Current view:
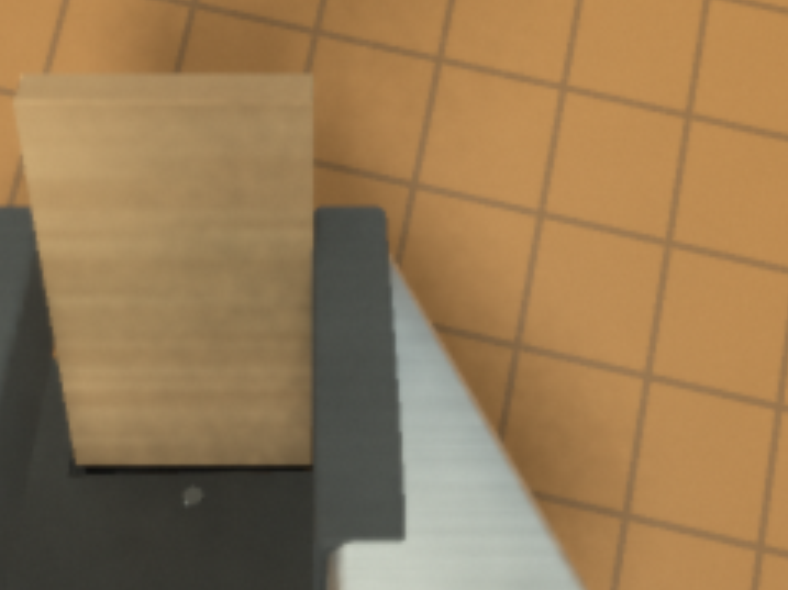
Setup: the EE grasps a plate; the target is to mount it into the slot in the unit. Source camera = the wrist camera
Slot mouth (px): (195, 448)
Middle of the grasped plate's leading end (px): (195, 450)
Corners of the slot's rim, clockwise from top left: (78, 430), (315, 426), (317, 468), (71, 472)
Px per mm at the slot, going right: 9.3
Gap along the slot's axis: 2.2 mm
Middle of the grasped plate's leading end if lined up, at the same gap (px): (194, 436)
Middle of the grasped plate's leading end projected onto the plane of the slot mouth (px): (196, 463)
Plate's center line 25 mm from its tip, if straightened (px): (182, 292)
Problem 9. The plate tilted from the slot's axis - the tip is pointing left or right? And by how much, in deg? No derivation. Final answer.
0 deg
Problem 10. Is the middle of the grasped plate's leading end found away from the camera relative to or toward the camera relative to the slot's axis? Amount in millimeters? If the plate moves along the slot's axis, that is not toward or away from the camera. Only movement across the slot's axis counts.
Toward, 1.7 mm
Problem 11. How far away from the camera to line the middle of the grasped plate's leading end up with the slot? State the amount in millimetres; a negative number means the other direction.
1.7
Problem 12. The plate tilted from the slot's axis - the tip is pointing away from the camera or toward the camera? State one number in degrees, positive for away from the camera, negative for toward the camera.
0
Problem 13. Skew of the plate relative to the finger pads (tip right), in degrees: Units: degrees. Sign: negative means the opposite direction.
0
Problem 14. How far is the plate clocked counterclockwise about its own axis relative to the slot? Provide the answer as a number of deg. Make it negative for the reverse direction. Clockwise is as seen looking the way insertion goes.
-1
